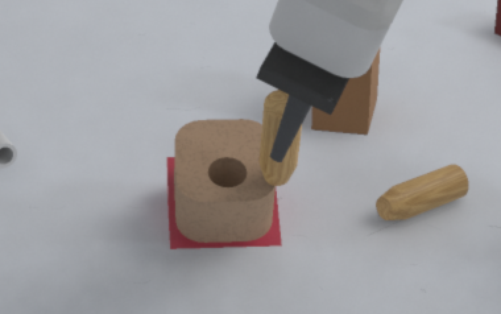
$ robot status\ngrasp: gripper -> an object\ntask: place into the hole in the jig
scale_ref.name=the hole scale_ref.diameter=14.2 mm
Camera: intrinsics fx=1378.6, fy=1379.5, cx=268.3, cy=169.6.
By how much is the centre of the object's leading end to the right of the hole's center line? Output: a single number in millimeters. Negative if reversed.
18
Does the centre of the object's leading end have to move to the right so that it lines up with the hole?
no
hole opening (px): (227, 172)
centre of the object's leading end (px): (276, 175)
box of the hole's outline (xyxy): [208, 157, 246, 187]
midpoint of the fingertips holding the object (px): (287, 137)
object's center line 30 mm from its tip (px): (282, 121)
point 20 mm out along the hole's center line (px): (229, 136)
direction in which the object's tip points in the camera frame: [-0.06, 0.63, 0.77]
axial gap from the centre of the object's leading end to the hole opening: 2 mm
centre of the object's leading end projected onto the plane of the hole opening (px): (276, 178)
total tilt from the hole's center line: 0 deg
